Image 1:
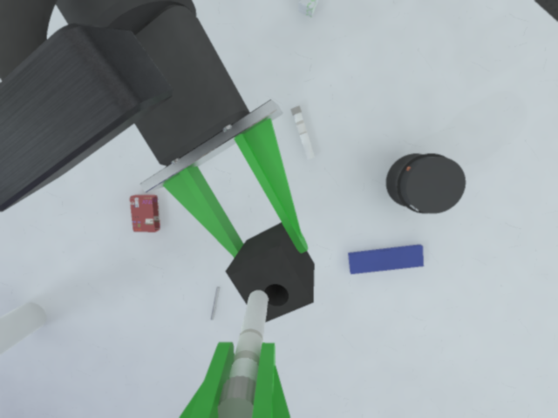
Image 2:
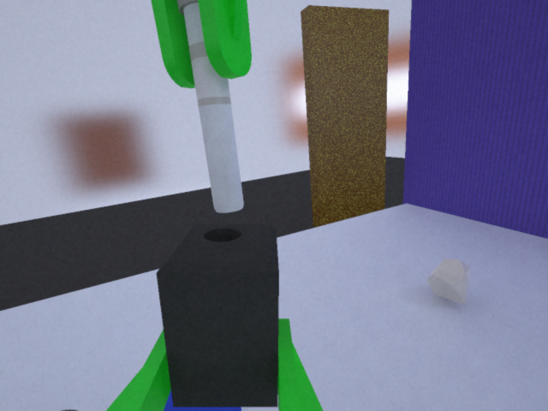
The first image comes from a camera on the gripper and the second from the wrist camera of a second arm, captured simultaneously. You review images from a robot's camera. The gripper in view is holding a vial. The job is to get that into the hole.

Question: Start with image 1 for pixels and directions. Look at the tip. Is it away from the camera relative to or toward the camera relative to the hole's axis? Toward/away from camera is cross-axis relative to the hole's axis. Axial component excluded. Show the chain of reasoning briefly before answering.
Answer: Image 1: tip at x=258, y=298, hole at x=276, y=295
Image 2: tip at x=229, y=209, hole at x=222, y=234
Let g be the gap along the axis, d the offset away from image 1's camera, and s the offset to the right in image 1
s ≈ -7.5 mm
In image 1 it looks 3.3 mm out along the axis: 0.53 g + 0.85 d + 0.04 s = 3.3
In image 2 it looks 7.4 mm out along the axis: 0.94 g + 0.2 d + 0.29 s = 7.4
Solving: g = 10.7 mm, d = -2.4 mm
Answer: Toward
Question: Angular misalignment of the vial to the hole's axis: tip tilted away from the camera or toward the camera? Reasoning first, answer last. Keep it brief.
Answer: If it were straight, the vial would be seen about 34° from end-on
It's seen about 31° from end-on
Its rear end leans 34 - 31 = 3° toward the camera, so its tip points away from the camera
Answer: Away
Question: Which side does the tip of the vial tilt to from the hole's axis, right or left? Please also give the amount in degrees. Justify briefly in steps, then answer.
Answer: Tip at x=258, y=298
50 mm back along its center line: x=242, y=387
If it were straight, that would be at x=225, y=389
The difference has a component of 15.2 px right
At about 3.42 px/mm, that's 15.2 / 3.42 = 4.4 mm
Its rear end leans asin(4.4 / 50) = 5° that way, so its tip points left
Answer: 5 deg left
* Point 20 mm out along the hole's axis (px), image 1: x=269, y=319
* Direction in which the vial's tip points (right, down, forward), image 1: [0.04, -0.25, 0.97]
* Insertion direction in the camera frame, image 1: [0.14, -0.28, 0.95]
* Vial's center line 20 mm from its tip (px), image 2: x=219, y=139
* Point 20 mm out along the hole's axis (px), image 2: x=219, y=174
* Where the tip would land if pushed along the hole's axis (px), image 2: x=230, y=242
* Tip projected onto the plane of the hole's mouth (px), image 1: x=262, y=286
